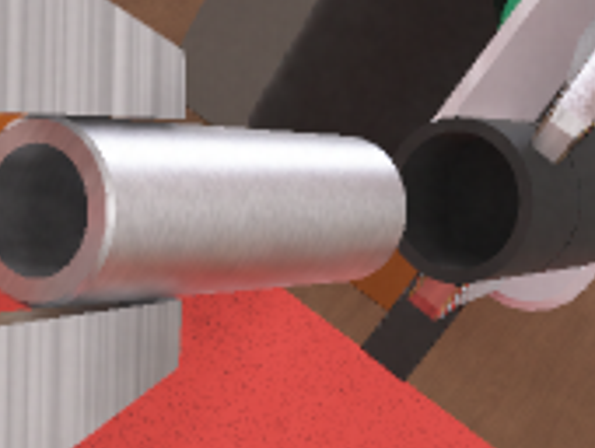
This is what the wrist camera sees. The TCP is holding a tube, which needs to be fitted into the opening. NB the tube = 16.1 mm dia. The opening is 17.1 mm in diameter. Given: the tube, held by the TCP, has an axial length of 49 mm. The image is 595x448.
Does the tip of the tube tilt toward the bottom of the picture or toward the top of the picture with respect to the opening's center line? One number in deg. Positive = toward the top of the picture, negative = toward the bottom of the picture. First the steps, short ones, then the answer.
Tip at [342, 208]
30 mm back along its center line: [178, 209]
If it were straight, that would be at [176, 215]
The difference has a component of 6.2 px toward the top of the picture
At about 10.73 px/mm, that's 6.2 / 10.73 = 0.6 mm
Its back end leans asin(0.6 / 30) = 1° that way, so its tip points toward the bottom of the picture
=> -1

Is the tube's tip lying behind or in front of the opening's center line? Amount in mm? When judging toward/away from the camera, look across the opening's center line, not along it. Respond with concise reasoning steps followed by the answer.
Tip at [342, 208], opening at [455, 200]
Gap along the axis ≈ 23.0 mm
Pushed straight in, it lands at [438, 204]
Its miss has a component of 17.4 px away from the viewer
Scale that way ≈ 7.21 px/mm
Offset = 17.4 / 7.21 = 2.4 mm
=> 2.4 mm behind
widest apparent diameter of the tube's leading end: 145 px
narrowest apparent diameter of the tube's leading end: 124 px
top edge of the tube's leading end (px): [340, 136]
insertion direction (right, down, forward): [0.52, 0.01, 0.86]
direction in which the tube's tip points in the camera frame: [0.51, 0.03, 0.86]
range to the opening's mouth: 18.3 cm
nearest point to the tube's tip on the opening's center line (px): [361, 204]
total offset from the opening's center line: 2.4 mm
